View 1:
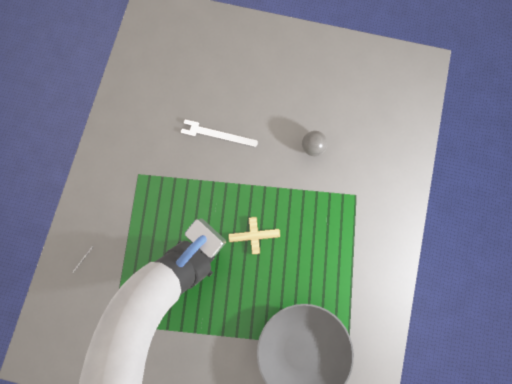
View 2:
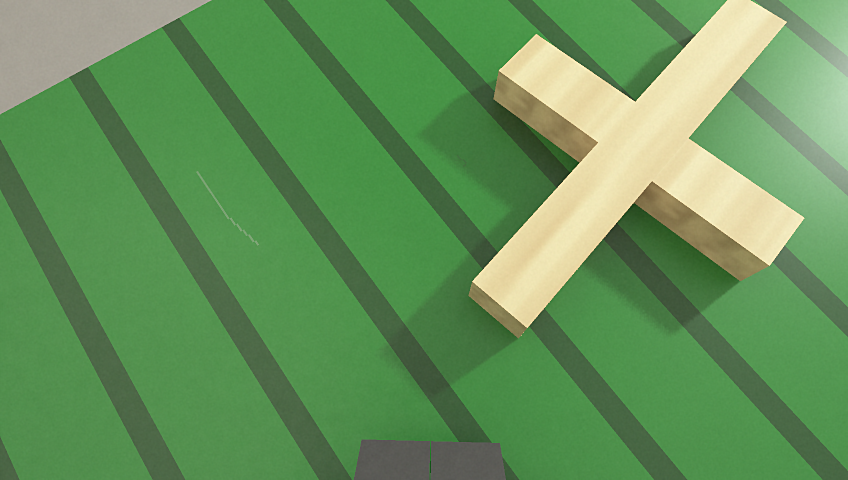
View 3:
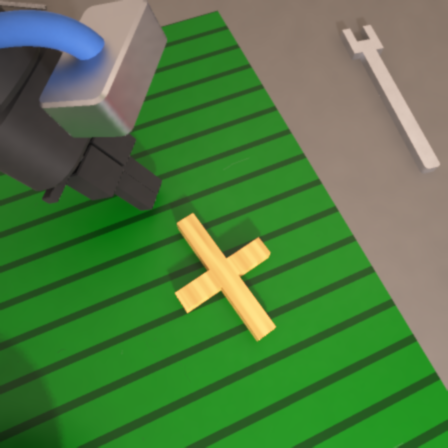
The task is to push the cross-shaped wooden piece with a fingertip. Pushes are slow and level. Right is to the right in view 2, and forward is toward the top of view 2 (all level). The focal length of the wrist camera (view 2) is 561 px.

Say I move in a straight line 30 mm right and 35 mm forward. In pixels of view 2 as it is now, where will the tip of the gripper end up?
[570, 287]

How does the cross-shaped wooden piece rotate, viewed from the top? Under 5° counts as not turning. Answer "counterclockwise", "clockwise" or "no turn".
no turn
